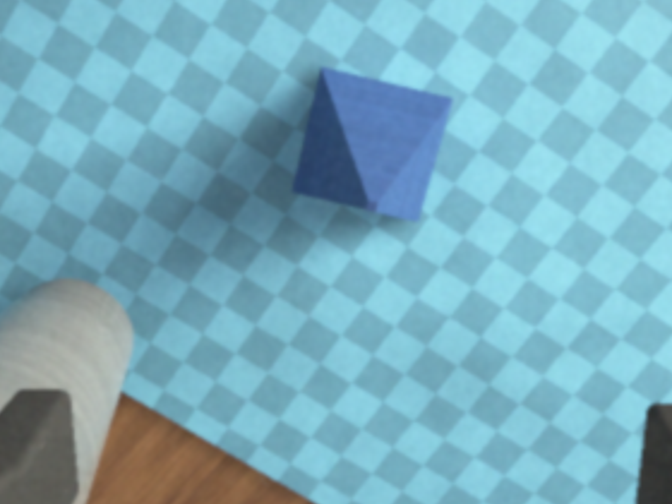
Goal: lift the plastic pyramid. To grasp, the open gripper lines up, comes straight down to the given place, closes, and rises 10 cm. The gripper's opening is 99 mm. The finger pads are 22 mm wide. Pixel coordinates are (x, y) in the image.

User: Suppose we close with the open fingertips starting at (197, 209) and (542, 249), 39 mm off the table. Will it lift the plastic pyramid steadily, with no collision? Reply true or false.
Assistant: true
